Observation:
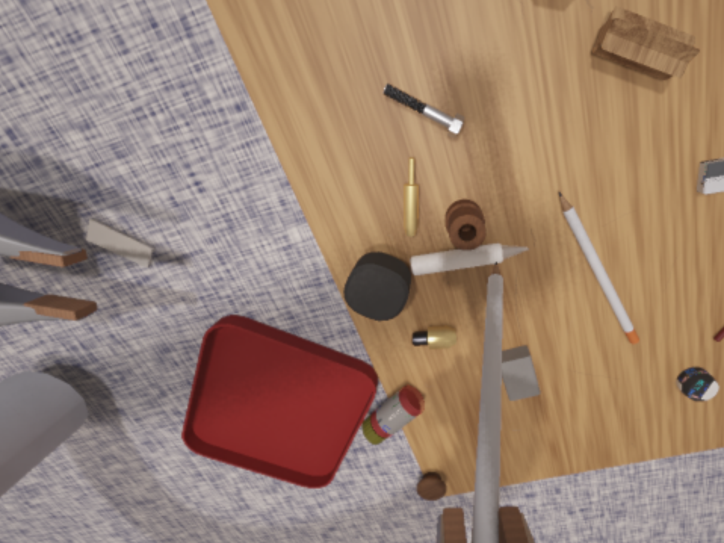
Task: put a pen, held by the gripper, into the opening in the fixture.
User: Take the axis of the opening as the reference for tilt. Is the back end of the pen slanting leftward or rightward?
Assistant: It slants leftward.

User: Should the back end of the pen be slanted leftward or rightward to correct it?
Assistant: It should be slanted rightward.

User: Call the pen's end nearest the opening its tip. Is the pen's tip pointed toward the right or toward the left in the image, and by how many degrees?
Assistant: Toward the right, 13°

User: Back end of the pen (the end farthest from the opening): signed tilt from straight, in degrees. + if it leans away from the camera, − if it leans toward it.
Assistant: 14°

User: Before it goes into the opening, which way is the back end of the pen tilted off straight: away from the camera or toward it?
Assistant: The back end is tilted 14° away from the camera.

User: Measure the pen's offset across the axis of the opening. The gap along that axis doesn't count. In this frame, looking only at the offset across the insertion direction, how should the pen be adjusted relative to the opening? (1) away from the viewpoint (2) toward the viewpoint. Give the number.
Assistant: 2

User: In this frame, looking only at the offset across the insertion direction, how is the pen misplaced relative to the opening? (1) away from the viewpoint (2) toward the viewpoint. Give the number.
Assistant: 1

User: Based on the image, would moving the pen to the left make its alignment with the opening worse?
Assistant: No
